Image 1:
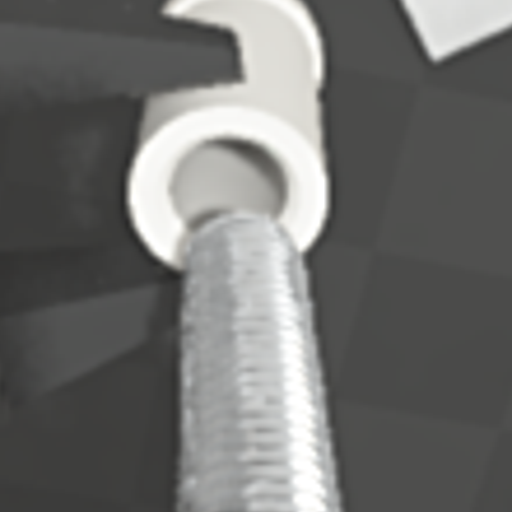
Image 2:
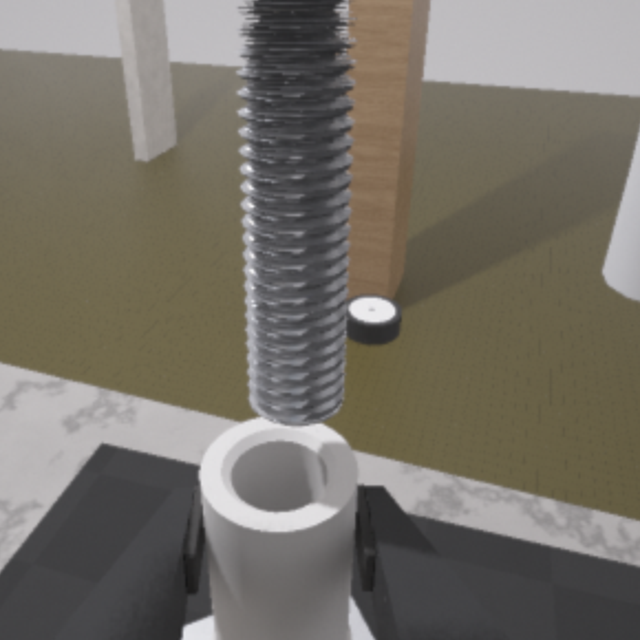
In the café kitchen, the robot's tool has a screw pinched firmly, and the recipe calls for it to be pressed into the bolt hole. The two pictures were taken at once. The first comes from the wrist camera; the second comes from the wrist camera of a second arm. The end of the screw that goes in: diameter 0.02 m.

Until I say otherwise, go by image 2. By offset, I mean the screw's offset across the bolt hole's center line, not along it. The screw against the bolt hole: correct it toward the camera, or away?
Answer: toward the camera
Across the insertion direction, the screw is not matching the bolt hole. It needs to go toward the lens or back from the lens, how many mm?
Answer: Toward the lens, 2.3 mm.
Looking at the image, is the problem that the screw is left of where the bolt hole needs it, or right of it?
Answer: It's right of it.
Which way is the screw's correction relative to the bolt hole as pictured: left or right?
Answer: Left
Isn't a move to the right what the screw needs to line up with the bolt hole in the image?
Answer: No
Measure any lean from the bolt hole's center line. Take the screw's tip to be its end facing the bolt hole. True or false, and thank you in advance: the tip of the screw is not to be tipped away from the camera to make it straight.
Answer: False
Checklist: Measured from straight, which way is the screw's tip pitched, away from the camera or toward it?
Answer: The tip is pitched 3° toward the camera.
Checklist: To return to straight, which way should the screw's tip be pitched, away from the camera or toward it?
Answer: The tip should be pitched 3° away from the camera.
